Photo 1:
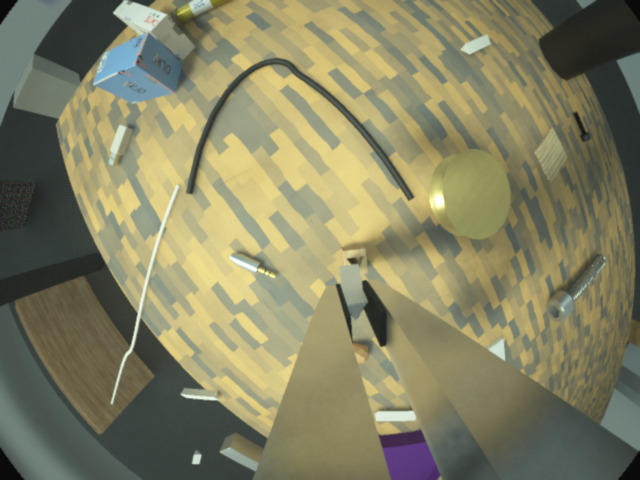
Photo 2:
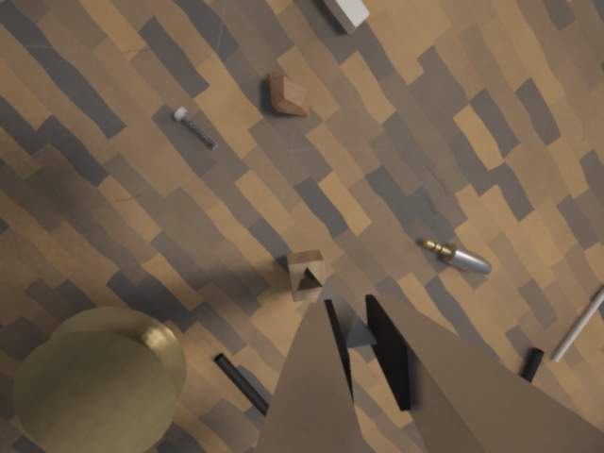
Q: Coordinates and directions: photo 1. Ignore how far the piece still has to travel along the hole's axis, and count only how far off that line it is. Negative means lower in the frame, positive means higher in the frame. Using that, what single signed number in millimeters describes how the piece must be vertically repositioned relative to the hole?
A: +1 mm
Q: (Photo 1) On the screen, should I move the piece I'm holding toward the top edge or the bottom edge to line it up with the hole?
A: top
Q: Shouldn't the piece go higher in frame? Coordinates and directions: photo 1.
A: Yes
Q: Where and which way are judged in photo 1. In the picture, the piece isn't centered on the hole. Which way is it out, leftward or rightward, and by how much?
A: Leftward, 6 mm
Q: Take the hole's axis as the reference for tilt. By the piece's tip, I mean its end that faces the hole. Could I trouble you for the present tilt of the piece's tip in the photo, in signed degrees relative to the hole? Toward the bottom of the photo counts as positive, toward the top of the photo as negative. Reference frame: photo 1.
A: -8.9°
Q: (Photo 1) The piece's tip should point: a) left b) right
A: a
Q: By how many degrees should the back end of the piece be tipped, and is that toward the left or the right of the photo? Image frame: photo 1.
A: 1.7°, toward the right.
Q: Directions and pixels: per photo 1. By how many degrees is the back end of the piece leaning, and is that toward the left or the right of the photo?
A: 1.7°, toward the left.
